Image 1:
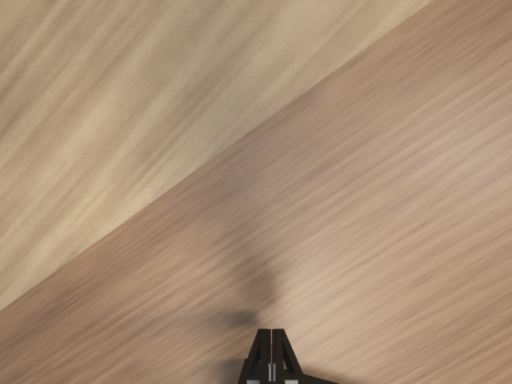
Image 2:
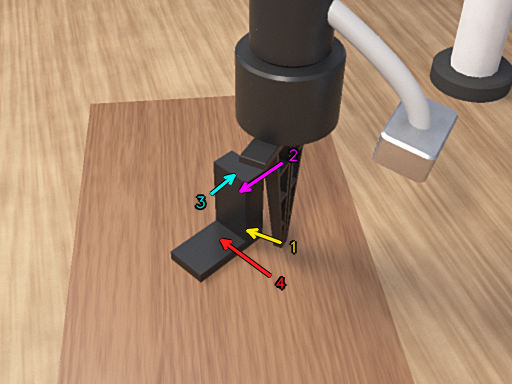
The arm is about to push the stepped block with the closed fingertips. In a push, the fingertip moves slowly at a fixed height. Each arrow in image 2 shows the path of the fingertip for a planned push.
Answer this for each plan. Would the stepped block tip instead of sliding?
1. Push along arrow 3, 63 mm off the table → Yes
